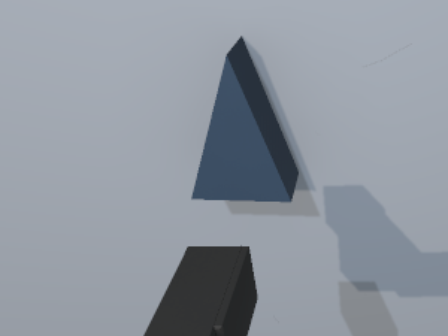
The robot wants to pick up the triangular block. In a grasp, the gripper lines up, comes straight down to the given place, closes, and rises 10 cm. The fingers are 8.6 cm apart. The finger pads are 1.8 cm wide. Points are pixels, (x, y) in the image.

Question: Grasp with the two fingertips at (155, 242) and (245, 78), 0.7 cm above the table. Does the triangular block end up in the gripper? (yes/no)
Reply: no
